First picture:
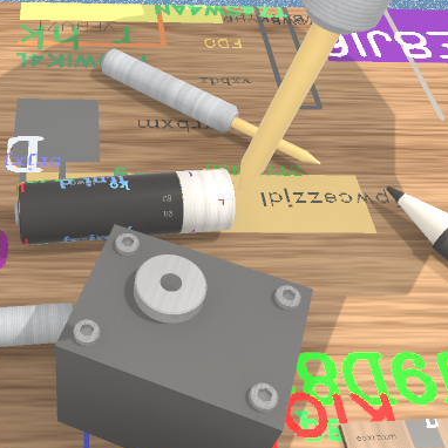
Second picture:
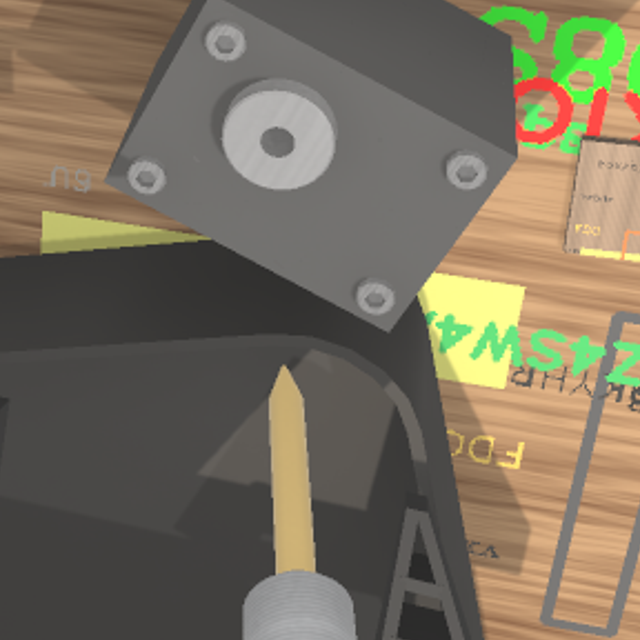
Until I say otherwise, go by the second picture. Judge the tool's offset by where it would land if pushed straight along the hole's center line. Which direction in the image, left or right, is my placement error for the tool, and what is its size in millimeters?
Right, 7 mm
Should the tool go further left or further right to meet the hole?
left
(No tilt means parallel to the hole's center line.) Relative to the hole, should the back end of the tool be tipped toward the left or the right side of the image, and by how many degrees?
Toward the left side, 9 degrees
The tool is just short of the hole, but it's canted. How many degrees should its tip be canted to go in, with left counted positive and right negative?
-9°
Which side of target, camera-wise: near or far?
Far.
